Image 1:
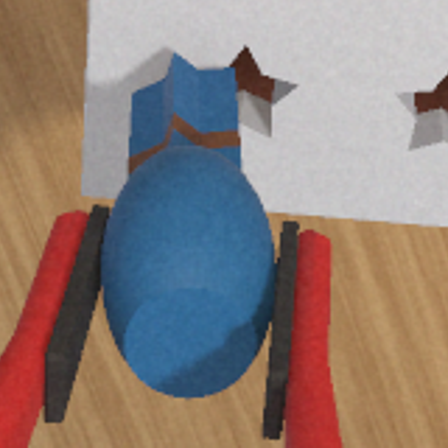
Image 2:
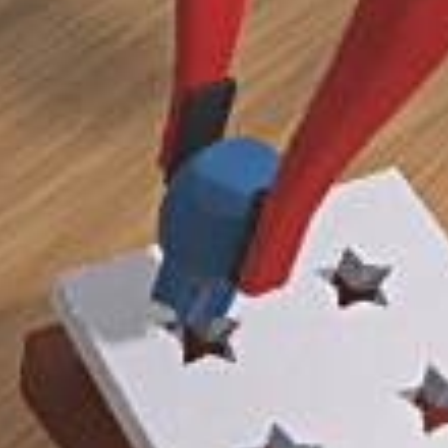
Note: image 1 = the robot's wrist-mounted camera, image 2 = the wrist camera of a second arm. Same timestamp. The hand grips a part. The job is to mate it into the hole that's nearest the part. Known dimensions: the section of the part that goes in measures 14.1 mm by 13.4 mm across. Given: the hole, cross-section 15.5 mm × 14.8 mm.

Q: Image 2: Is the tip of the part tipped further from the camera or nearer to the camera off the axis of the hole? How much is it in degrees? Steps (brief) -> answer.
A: Tip at (189, 297)
30 mm back along its center line: (223, 212)
If it were straight, that would be at (221, 187)
The difference has a component of 21.5 px nearer to the camera
At about 4.66 px/mm, that's 21.5 / 4.66 = 4.6 mm
Its back end leans asin(4.6 / 30) = 9° that way, so its tip points further from the camera
Answer: further, 9°
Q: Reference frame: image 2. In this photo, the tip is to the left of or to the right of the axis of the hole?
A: left
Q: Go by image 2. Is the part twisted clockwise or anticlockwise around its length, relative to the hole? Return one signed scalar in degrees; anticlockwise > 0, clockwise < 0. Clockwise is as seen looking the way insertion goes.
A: 17
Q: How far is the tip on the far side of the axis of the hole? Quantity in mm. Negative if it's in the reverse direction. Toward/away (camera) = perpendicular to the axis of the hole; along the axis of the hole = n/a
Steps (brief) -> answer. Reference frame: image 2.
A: Image 2: tip at (189, 297), hole at (203, 333)
Image 1: tip at (187, 91), hole at (241, 95)
Let g be the gap along the axis, d the offset away from image 2's camera, and s the offset to the right in image 2
s ≈ -4.3 mm
In image 2 it looks 5.4 mm out along the axis: 0.6 g + 0.8 d + 0.01 s = 5.4
In image 1 it looks 0.5 mm out along the axis: 0.57 g - 0.51 d - 0.64 s = 0.5
Solving: g = 1.3 mm, d = 5.8 mm
Answer: 5.8
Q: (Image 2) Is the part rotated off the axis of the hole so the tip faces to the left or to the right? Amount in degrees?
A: left, 3°
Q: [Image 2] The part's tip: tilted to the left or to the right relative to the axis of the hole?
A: left
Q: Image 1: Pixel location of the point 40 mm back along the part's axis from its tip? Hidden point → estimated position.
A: (190, 339)
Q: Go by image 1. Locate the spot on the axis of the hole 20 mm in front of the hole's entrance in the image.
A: (225, 193)
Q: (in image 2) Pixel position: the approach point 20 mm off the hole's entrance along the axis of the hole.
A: (225, 264)
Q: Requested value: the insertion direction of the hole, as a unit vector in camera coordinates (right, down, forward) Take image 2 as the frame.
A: [-0.11, 0.54, 0.84]
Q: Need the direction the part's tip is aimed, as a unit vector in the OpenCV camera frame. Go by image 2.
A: [-0.12, 0.39, 0.91]
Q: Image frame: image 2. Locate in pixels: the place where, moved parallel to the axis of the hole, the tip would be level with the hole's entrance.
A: (187, 302)
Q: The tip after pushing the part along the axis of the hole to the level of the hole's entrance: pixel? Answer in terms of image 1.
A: (188, 86)
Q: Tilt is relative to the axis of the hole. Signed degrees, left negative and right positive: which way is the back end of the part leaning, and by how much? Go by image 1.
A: +9°
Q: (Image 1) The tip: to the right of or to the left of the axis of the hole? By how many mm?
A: left, 7.3 mm
